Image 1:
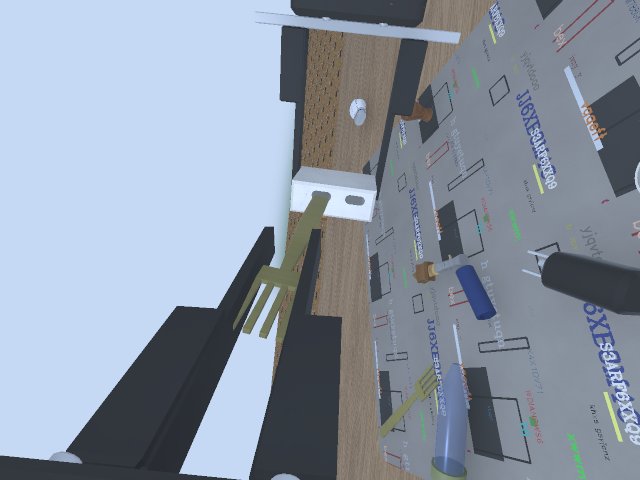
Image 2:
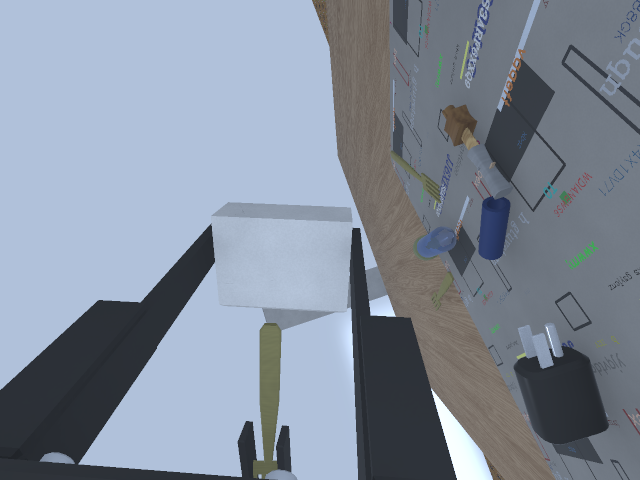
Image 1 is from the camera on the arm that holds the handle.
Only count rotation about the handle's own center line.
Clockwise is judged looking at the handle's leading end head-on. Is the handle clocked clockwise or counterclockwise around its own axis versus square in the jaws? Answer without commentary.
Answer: counterclockwise
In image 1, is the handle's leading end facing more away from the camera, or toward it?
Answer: away
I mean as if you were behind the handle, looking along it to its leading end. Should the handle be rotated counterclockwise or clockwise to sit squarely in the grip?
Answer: counterclockwise
